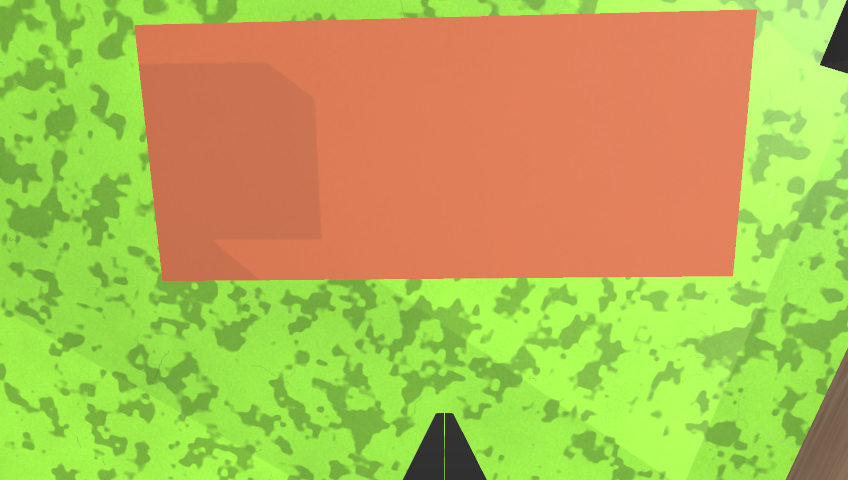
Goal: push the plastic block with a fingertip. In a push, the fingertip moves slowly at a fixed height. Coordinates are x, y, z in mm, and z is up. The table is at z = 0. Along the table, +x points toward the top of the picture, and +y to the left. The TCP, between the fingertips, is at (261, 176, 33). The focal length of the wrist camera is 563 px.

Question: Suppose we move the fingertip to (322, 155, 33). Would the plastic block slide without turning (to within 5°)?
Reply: No.

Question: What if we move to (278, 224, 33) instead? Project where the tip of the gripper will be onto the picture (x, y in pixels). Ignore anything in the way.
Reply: (258, 353)

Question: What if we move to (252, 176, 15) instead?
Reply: (444, 417)

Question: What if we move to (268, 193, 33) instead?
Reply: (381, 392)

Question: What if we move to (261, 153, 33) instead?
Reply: (535, 420)

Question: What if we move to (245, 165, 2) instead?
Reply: (479, 416)
